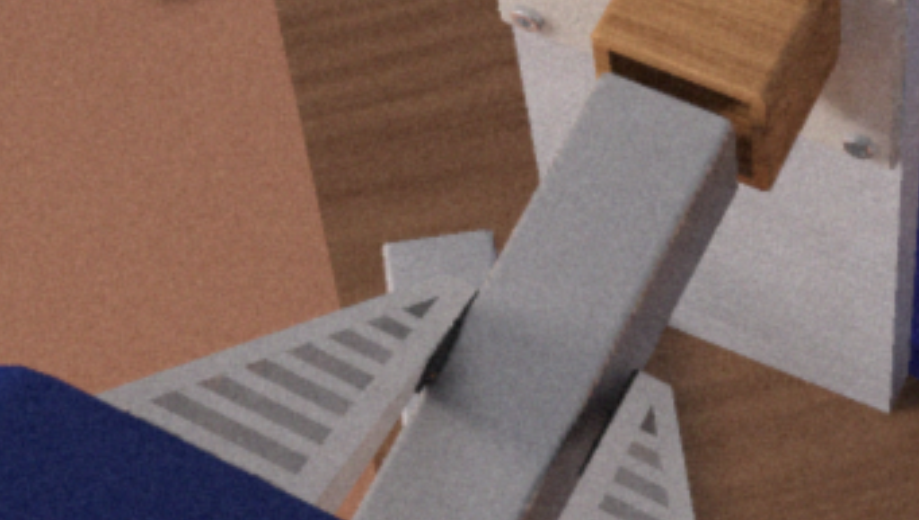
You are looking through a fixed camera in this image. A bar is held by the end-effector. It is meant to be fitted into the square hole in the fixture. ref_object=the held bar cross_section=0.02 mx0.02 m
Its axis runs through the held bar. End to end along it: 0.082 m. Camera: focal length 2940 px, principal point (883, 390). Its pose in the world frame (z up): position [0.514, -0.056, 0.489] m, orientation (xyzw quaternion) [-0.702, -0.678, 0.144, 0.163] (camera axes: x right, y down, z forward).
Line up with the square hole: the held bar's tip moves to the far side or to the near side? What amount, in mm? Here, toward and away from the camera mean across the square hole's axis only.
Far side, 0.6 mm
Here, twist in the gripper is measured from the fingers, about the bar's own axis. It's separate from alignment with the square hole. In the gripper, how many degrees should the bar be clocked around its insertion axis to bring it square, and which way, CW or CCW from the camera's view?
13° CW
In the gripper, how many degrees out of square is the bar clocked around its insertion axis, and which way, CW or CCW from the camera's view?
13° CCW
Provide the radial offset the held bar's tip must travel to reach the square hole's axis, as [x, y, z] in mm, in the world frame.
[0.0, 0.1, -0.6]
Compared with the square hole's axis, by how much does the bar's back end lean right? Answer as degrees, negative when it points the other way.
0
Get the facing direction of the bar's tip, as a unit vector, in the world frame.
[-0.90, 0.44, 0.00]
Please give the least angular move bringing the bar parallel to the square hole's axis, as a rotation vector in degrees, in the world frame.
[0, 0, 0]
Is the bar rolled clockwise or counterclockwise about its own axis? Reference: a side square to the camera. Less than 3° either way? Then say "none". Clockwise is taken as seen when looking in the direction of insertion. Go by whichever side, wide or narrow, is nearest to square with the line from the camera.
Counterclockwise
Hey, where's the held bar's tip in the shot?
(670, 132)
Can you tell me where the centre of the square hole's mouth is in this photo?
(681, 116)
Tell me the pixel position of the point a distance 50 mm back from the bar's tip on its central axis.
(507, 433)
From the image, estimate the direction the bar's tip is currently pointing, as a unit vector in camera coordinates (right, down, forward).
[0.40, -0.83, 0.39]
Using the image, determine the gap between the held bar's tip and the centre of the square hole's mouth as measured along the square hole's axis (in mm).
3.4 mm
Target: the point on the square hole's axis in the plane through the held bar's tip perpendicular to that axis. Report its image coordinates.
(671, 135)
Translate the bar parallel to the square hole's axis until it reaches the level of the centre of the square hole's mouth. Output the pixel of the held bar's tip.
(681, 113)
